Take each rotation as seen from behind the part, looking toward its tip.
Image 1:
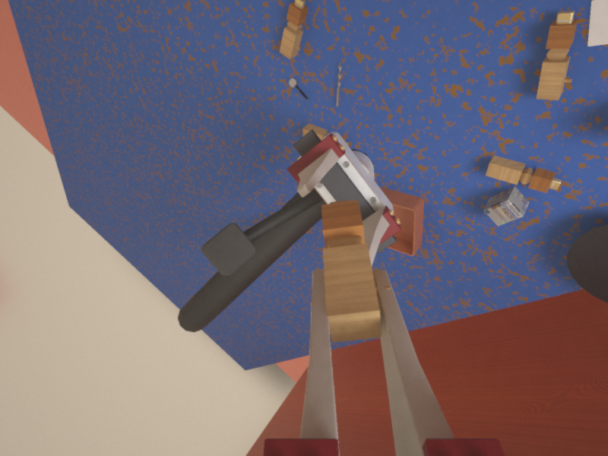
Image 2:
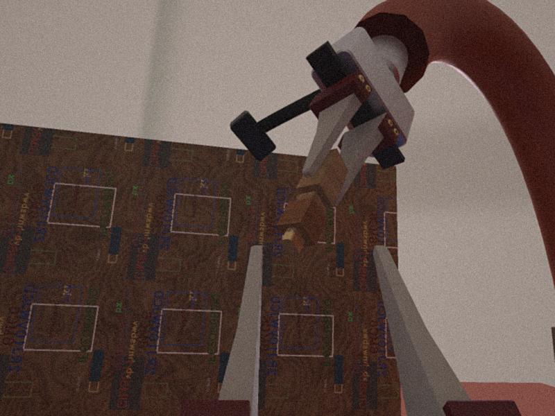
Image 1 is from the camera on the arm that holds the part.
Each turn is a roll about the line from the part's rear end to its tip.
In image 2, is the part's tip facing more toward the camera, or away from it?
Toward
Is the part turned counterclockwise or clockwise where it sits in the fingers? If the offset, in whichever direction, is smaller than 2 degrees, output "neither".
Counterclockwise
